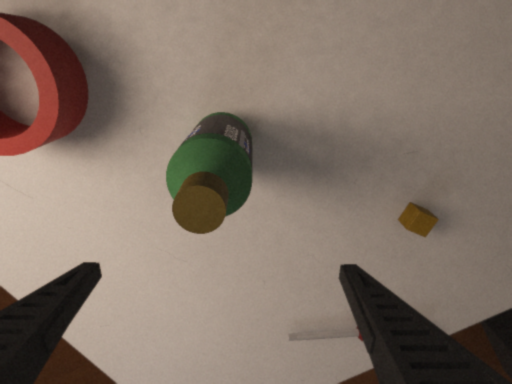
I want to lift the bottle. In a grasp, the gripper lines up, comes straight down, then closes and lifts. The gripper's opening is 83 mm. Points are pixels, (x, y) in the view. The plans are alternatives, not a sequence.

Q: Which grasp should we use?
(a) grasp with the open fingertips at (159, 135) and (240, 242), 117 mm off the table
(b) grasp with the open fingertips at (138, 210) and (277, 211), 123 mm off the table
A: (a)

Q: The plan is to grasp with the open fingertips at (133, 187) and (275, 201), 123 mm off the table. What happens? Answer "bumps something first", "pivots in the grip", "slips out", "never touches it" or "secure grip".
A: secure grip

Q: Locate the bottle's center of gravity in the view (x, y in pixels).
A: (215, 161)

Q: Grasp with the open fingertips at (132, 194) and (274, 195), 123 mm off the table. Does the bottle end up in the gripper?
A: Yes

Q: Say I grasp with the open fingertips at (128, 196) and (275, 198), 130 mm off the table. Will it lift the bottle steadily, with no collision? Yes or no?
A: Yes

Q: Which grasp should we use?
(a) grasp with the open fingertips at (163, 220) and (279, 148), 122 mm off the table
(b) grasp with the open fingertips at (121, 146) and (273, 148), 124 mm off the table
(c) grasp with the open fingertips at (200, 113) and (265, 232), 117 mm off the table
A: (a)

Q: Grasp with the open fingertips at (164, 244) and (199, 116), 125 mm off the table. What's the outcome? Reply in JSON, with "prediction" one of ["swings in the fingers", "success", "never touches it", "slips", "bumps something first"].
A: {"prediction": "slips"}

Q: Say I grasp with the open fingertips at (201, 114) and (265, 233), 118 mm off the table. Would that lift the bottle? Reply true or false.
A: false

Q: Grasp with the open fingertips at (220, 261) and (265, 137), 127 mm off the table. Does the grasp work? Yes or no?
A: No
